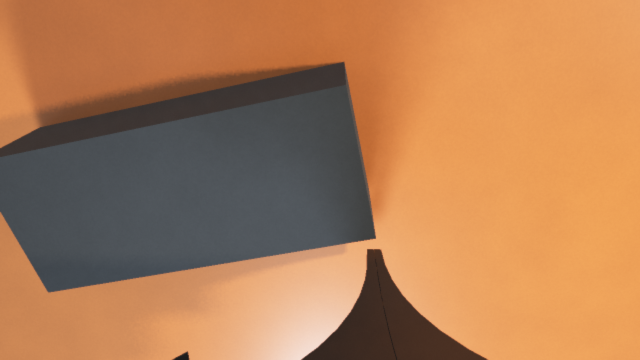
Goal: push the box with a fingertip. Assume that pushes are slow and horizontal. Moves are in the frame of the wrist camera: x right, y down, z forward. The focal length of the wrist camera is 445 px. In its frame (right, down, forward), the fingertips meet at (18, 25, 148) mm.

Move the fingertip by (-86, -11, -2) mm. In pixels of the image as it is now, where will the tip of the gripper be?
(112, 223)

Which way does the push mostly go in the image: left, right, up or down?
left

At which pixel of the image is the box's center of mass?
(194, 178)

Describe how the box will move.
It slides, and turns clockwise by about 10° (seen from above).
